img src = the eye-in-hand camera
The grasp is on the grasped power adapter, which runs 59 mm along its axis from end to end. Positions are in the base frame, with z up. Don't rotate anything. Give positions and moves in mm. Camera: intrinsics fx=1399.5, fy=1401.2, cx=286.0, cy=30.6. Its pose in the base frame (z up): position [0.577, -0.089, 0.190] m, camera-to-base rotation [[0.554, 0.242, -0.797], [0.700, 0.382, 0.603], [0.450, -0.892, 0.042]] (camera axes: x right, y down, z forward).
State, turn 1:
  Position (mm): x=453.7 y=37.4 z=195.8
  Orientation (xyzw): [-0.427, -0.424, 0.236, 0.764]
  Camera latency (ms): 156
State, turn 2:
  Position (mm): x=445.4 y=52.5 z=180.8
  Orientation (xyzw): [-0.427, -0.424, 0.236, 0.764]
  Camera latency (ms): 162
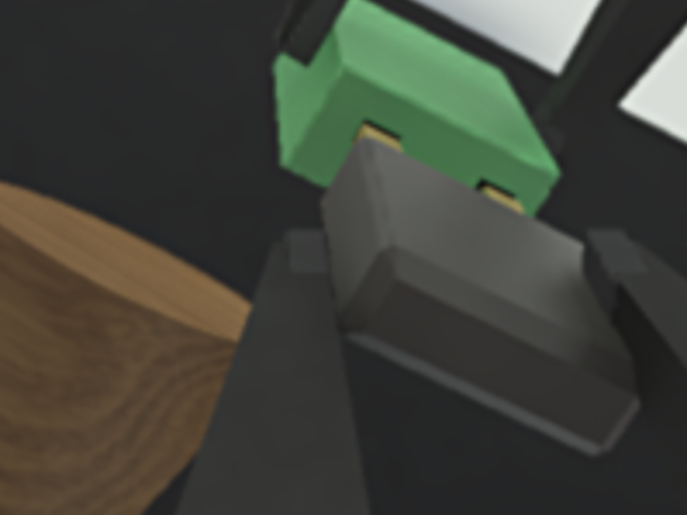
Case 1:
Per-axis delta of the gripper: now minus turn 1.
x=-8.3 y=15.1 z=-15.0
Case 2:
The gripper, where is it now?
x=445.4 y=52.5 z=180.8
